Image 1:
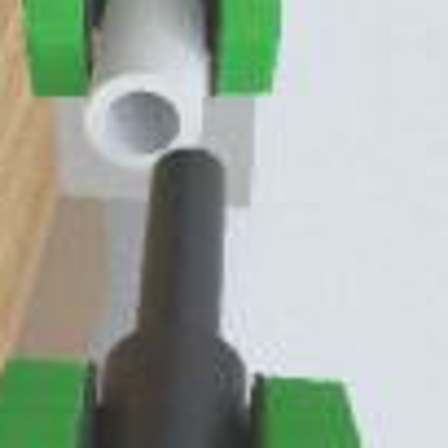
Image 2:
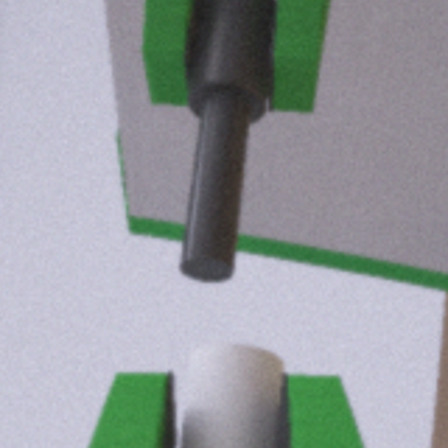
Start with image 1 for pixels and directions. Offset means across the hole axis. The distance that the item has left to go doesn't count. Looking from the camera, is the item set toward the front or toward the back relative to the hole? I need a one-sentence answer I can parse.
It is set toward the front.
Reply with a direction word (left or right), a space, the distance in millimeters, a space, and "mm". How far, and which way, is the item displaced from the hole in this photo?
right 5.3 mm
